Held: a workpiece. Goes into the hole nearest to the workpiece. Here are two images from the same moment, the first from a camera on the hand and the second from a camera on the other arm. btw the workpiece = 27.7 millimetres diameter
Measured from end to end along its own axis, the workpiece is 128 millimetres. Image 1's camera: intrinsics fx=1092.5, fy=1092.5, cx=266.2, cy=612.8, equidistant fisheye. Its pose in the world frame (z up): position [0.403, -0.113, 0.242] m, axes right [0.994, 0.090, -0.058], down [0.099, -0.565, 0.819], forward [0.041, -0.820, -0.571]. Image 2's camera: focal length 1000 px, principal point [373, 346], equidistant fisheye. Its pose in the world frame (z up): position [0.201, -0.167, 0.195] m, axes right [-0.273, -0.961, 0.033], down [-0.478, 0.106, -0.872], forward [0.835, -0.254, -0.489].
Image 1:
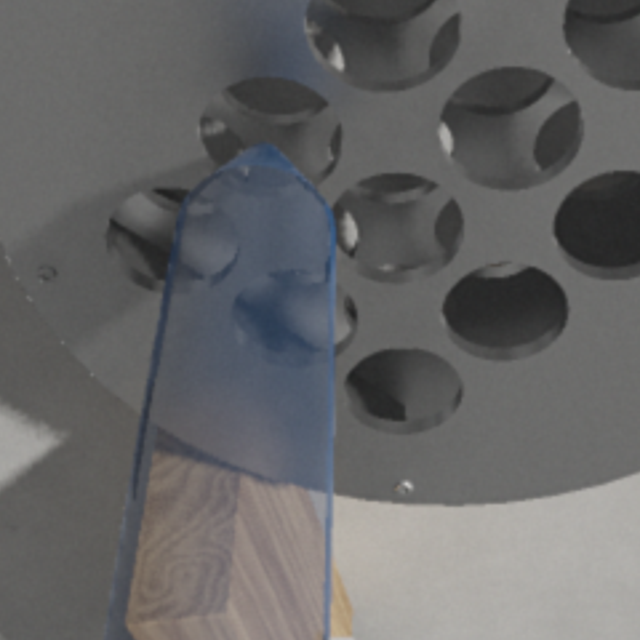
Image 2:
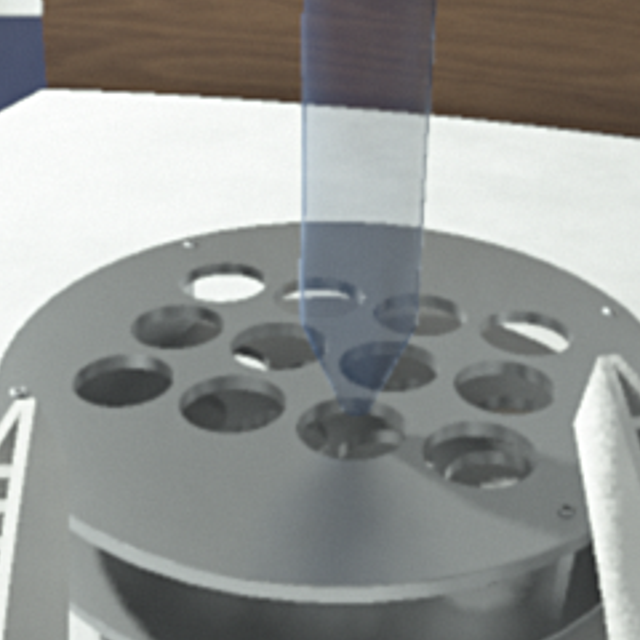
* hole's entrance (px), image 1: [269, 140]
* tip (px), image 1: [263, 157]
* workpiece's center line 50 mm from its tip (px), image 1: [246, 323]
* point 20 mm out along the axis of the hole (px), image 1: [263, 194]
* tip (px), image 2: [356, 408]
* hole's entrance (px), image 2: [352, 427]
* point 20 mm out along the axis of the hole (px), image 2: [354, 359]
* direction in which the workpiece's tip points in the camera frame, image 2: [-0.04, 0.88, 0.48]
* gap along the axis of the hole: 0.62 cm
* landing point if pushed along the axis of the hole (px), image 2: [355, 429]
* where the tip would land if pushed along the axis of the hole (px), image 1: [265, 142]
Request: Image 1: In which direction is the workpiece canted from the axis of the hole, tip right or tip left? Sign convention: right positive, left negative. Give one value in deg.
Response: -0.5
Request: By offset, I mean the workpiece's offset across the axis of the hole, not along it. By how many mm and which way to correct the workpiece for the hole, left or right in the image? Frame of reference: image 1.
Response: 0.9 mm right
